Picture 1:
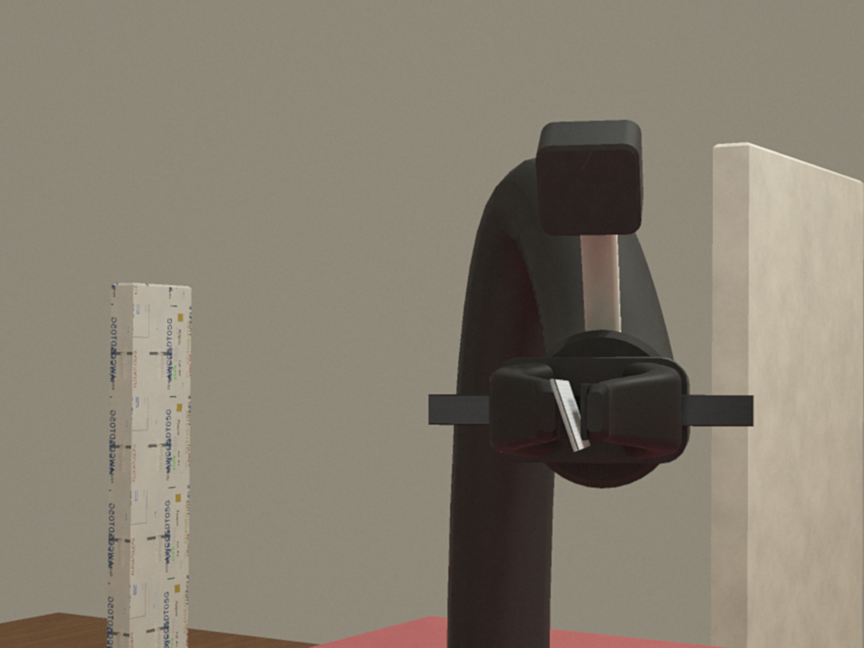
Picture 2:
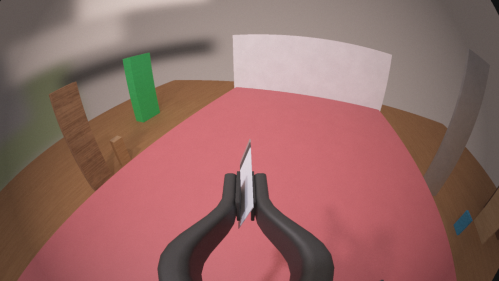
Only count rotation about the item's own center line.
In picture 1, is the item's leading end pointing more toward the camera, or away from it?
Toward

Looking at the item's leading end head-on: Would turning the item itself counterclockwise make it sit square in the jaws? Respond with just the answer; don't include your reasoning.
No
